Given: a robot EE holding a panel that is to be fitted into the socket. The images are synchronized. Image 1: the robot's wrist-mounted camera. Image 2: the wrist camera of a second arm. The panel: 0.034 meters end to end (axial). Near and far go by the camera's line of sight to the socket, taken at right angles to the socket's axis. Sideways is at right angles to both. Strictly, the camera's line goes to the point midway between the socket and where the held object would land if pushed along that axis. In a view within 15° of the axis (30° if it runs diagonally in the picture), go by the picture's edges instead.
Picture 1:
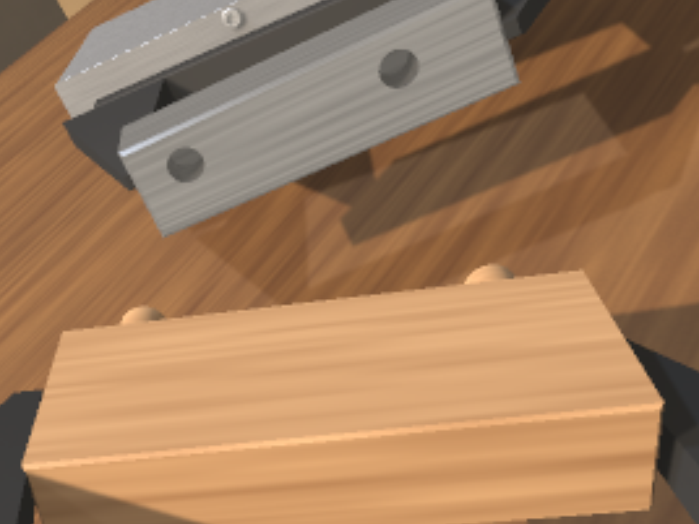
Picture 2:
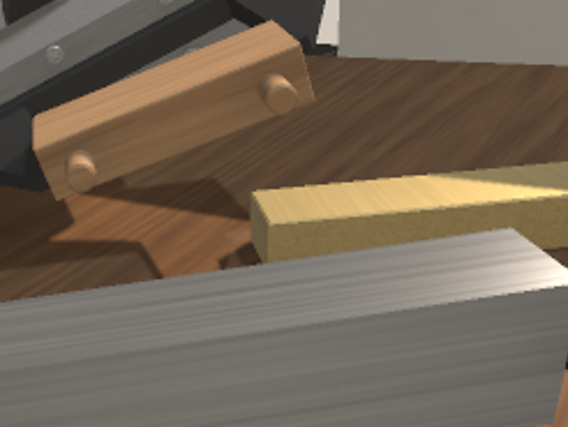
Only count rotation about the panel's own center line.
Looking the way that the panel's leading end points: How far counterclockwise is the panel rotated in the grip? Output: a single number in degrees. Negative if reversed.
5
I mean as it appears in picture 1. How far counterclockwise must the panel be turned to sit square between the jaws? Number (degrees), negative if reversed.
-5
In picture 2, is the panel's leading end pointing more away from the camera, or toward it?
Toward
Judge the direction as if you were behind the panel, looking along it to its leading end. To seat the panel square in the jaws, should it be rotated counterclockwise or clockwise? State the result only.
Clockwise
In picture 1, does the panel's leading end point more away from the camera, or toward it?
Away
